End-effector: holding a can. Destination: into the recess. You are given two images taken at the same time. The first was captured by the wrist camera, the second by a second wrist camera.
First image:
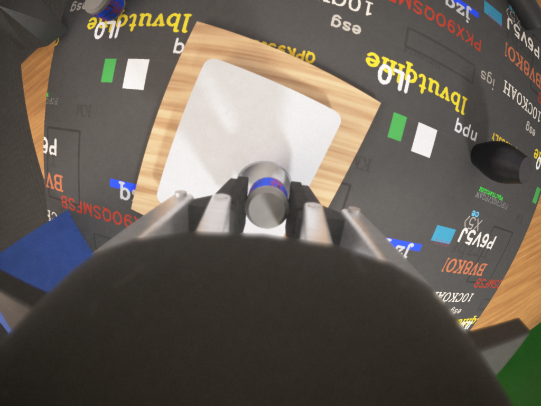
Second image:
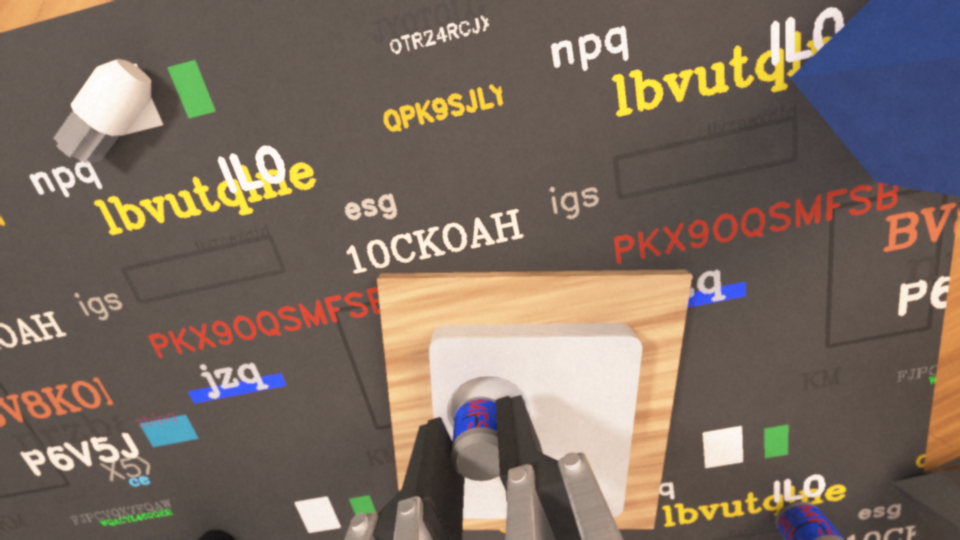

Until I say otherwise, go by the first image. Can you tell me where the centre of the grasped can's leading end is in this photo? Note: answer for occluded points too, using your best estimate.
(268, 194)

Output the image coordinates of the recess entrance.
(263, 190)

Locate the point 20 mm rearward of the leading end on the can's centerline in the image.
(267, 206)

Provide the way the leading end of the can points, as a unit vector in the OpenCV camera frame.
[0.02, -0.33, 0.94]

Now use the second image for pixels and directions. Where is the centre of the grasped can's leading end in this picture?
(480, 415)

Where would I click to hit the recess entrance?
(488, 411)

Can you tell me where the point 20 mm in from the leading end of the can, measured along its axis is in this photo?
(481, 452)

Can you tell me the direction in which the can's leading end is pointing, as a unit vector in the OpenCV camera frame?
[0.00, -0.33, 0.94]

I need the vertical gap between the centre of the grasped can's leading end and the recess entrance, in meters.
0.0028 m

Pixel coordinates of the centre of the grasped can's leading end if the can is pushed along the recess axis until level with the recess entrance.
(480, 411)

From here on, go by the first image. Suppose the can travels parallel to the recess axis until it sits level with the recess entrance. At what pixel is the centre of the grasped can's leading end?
(268, 192)

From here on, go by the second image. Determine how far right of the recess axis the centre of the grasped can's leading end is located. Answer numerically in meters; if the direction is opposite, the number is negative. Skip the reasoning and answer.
-0.0031

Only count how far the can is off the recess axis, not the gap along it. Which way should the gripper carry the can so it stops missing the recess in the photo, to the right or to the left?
It should carry it to the right.

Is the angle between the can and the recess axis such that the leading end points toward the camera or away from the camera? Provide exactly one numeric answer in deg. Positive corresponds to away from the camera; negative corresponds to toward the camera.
0
